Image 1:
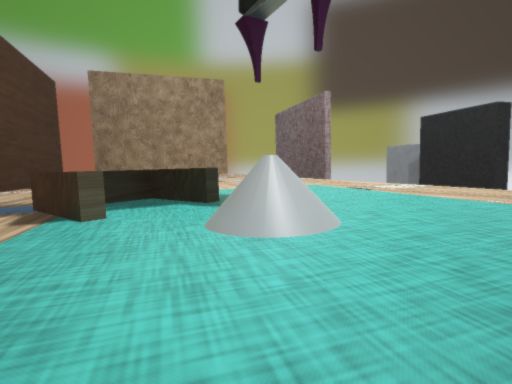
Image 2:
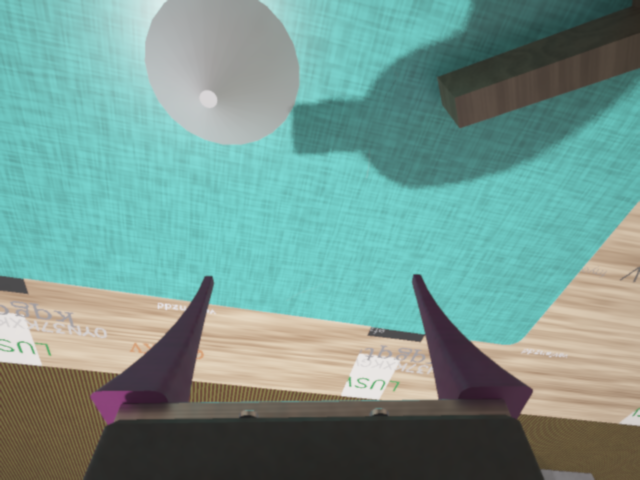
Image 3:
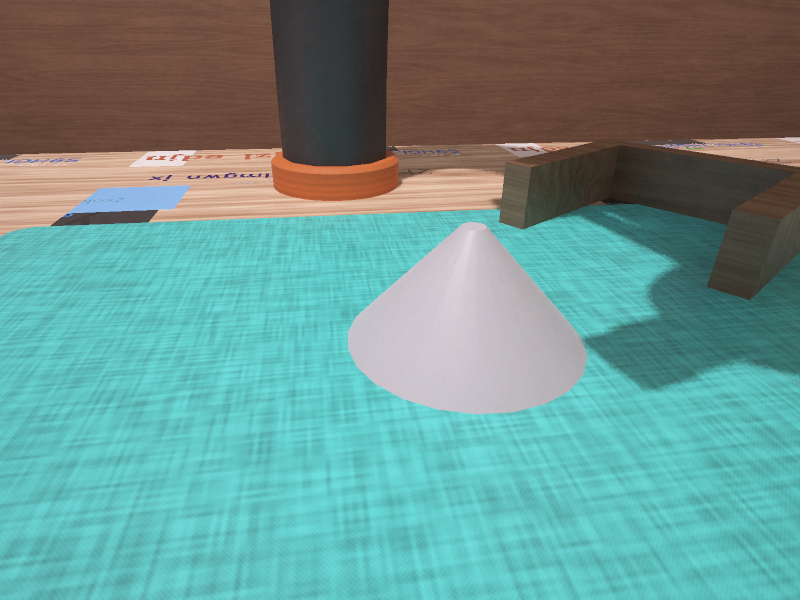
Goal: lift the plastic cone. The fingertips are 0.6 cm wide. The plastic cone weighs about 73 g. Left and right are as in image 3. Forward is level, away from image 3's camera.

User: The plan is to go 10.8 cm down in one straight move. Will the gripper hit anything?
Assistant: No.
